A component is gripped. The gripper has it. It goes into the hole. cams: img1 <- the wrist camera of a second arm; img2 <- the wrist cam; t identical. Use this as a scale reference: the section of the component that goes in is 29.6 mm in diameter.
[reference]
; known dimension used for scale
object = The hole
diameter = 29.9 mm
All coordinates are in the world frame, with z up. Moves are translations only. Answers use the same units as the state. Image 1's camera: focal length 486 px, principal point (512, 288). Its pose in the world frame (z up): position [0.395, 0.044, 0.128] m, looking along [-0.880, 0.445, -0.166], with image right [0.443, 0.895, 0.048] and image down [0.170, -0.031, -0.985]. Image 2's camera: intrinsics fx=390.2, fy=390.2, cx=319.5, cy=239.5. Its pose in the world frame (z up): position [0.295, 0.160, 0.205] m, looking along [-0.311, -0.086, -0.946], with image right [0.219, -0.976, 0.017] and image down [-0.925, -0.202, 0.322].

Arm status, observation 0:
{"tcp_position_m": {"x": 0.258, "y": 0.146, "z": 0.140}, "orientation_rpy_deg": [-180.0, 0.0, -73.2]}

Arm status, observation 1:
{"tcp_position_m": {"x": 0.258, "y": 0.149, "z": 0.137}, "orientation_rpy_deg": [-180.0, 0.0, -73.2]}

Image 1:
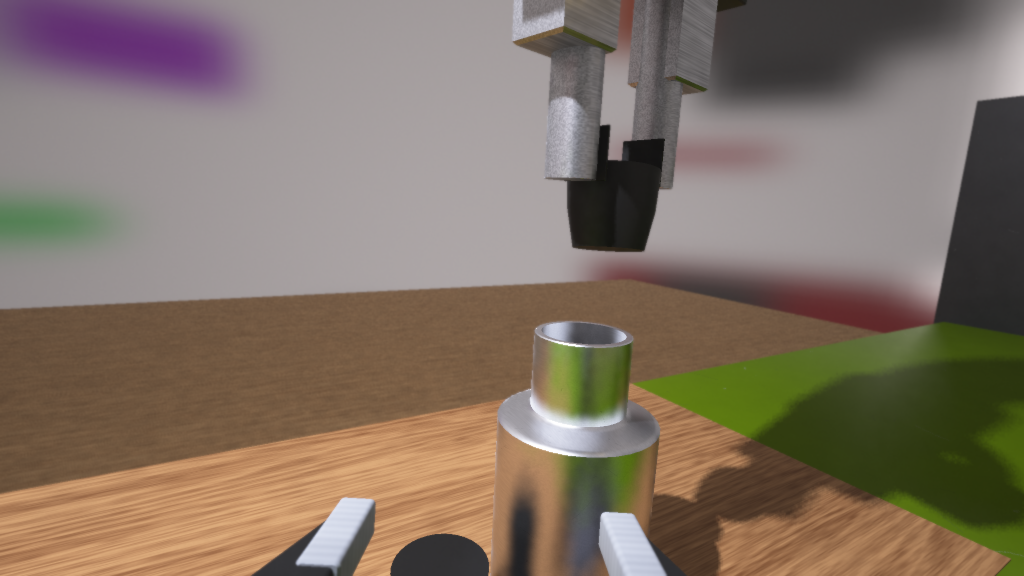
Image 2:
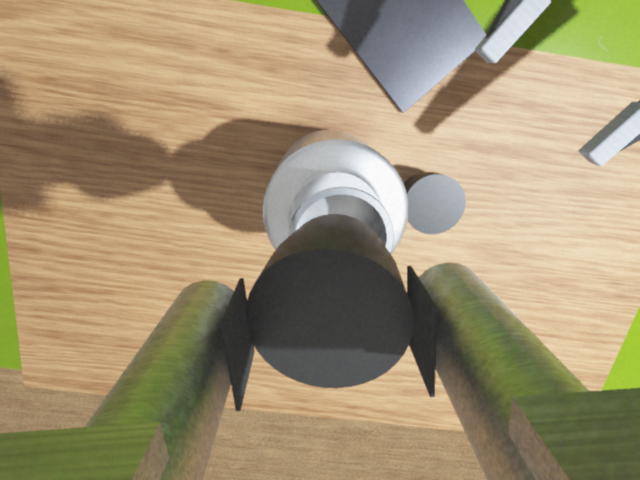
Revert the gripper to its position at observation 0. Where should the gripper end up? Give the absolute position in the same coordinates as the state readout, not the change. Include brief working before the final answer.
Now at {"x": 0.258, "y": 0.149, "z": 0.137}
Move by {"x": 0.000, "y": -0.003, "z": 0.003}
x: 0.258 + 0.000 = 0.258
y: 0.149 - 0.003 = 0.146
z: 0.137 + 0.003 = 0.140
Answer: {"x": 0.258, "y": 0.146, "z": 0.140}
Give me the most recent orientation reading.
[-180.0, 0.0, -73.2]
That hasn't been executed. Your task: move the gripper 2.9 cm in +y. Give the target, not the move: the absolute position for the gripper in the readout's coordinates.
{"x": 0.258, "y": 0.178, "z": 0.137}
